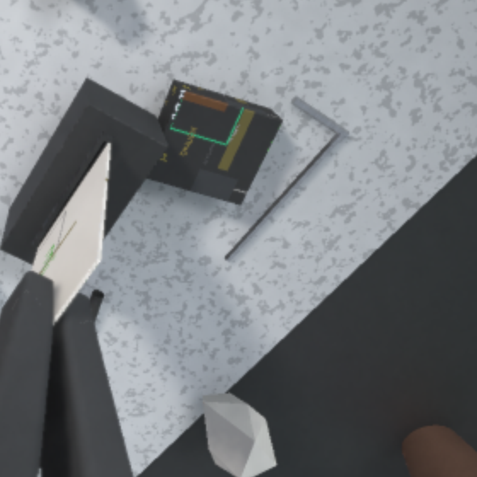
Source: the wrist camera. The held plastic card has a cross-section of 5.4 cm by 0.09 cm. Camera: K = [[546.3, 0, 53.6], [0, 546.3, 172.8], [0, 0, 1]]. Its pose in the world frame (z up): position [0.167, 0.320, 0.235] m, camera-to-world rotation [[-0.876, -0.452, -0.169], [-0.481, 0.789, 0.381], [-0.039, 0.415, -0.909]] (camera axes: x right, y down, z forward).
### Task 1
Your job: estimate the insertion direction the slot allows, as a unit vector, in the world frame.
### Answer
[0.00, 0.00, -1.00]
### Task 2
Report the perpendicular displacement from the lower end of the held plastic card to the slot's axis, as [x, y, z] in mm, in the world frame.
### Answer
[0.6, 1.3, 0.0]
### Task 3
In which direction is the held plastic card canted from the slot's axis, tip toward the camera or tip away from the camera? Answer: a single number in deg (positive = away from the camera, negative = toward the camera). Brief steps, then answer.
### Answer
If it were straight, the held plastic card would be seen about 27° from end-on
It's seen about 25° from end-on
Its tail end leans 27 - 25 = 2° toward the camera, so its tip points away from the camera
Final answer: 2
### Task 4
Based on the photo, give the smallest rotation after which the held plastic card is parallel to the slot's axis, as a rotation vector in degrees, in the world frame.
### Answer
[0, -6, 0]
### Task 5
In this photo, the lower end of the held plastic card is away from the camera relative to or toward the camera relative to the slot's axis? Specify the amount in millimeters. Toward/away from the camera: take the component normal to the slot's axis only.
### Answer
toward, 0.9 mm
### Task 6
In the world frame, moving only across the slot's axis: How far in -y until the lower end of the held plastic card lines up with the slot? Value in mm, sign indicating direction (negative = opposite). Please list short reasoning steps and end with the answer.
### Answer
Move right ≈ -1.1 mm, along [-0.88, -0.48, 0.00]
Move away from the camera ≈ 0.9 mm, along [-0.48, 0.88, 0.00]
y: -1.1 × -0.48 + 0.9 × 0.88 = 1.3 mm
Final answer: -1.3
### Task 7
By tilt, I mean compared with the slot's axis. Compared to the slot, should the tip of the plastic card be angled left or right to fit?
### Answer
Left.
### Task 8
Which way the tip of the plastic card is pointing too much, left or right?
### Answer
It points too much to the right.
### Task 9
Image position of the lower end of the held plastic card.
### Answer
[72, 197]
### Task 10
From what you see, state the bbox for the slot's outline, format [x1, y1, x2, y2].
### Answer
[37, 143, 105, 246]
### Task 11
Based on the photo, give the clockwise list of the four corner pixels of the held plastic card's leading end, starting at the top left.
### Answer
[106, 145], [108, 146], [41, 246], [40, 245]
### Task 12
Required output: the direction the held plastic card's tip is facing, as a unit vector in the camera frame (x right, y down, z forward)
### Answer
[0.12, -0.36, 0.92]
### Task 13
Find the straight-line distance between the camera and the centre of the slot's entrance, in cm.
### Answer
21.8 cm
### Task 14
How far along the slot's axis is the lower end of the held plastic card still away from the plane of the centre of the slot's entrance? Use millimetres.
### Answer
2.2 mm
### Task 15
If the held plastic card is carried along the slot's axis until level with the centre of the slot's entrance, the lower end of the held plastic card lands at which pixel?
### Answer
[73, 195]
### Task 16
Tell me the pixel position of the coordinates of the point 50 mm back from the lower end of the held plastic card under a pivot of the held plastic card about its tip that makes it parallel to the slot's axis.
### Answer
[71, 271]
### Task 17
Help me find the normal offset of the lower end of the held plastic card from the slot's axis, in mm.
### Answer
1.4 mm
